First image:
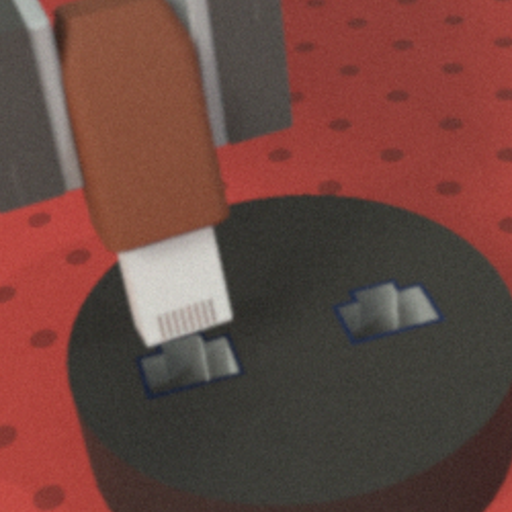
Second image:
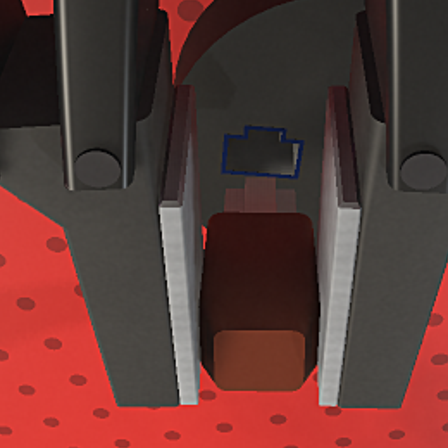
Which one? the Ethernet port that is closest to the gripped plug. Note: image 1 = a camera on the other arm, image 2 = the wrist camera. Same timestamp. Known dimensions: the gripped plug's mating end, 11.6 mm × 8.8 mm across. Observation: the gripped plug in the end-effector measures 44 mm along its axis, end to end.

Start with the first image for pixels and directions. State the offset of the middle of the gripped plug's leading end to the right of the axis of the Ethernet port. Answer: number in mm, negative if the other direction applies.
0.3
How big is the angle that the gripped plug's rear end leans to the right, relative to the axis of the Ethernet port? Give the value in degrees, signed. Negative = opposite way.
-2.6
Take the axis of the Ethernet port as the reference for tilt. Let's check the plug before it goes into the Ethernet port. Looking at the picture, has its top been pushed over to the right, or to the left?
Left
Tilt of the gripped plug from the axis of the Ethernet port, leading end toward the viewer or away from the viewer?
Toward
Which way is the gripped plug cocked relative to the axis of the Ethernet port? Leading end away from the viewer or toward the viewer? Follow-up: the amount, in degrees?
Toward, 13.3°
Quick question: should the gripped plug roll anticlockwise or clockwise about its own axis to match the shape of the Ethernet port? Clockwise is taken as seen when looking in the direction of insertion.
Clockwise
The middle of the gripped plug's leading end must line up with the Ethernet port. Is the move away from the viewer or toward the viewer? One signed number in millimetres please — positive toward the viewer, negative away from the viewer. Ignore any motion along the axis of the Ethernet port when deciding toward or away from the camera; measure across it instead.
-2.7
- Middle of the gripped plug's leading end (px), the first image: (183, 323)
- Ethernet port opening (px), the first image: (189, 365)
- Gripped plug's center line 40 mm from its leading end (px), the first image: (115, 34)
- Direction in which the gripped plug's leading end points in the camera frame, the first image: [0.20, 0.91, 0.36]
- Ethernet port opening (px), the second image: (262, 156)
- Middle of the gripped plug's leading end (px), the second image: (260, 205)
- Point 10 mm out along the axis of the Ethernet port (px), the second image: (261, 192)
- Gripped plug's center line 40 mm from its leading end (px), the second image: (259, 342)
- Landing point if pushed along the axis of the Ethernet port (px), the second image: (260, 168)
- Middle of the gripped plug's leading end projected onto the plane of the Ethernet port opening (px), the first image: (193, 378)
